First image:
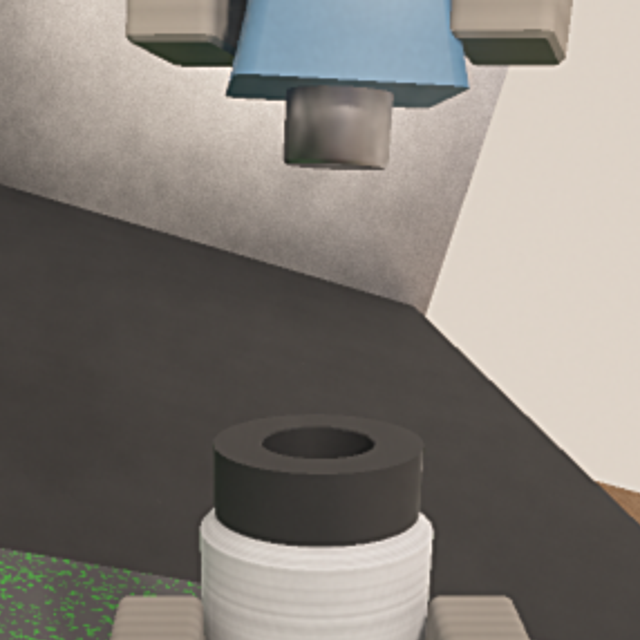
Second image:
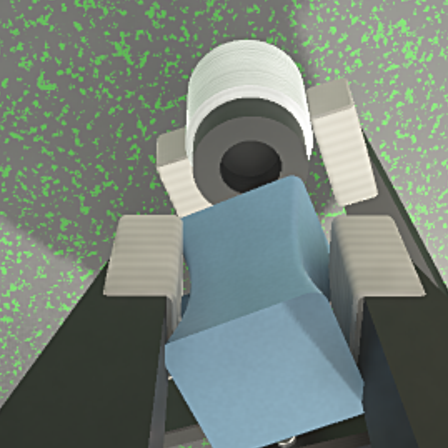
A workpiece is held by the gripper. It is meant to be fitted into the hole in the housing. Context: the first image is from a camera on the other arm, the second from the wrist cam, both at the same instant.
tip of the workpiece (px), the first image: [335, 166]
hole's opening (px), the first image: [318, 441]
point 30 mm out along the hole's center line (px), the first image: [325, 114]
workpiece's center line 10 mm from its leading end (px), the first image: [342, 47]
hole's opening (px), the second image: [250, 168]
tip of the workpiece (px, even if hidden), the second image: [255, 230]
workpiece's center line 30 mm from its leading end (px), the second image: [264, 342]
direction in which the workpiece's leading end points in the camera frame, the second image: [-0.02, -0.51, 0.86]
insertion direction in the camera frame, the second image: [-0.02, -0.61, 0.79]
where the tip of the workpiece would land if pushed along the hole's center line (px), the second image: [249, 148]
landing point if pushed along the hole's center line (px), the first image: [327, 431]
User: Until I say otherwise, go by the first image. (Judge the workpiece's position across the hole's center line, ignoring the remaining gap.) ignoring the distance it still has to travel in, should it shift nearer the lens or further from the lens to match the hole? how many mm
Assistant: nearer the lens, 4.0 mm
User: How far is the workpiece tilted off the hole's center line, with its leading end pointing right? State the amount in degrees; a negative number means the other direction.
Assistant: -2
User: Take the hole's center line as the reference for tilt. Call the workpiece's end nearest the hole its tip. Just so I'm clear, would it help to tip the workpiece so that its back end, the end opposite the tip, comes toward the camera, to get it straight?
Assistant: Yes
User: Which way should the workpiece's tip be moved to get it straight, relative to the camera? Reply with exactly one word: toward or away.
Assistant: away
